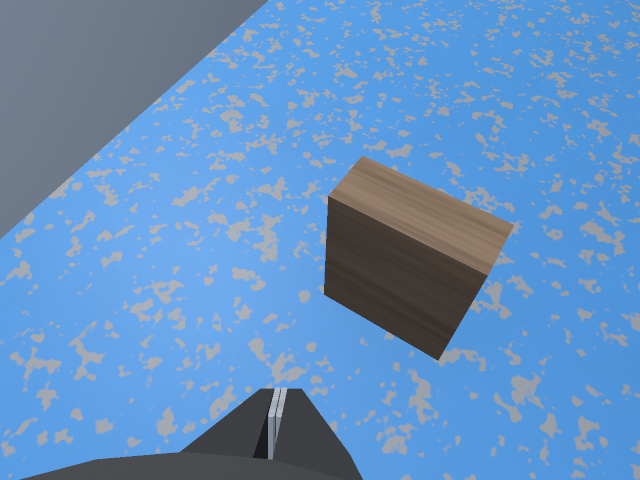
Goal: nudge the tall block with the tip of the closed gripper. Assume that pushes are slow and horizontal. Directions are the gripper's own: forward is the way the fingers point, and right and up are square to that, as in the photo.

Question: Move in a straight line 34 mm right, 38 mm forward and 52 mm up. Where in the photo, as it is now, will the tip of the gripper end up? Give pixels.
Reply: (374, 247)

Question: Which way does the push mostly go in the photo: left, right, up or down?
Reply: up

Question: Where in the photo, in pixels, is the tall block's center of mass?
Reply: (403, 265)

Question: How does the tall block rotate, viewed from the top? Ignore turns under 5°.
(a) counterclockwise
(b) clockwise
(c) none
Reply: b

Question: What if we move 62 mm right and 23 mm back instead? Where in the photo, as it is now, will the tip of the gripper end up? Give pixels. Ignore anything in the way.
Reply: (503, 443)

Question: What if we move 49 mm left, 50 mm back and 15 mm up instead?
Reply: (35, 426)
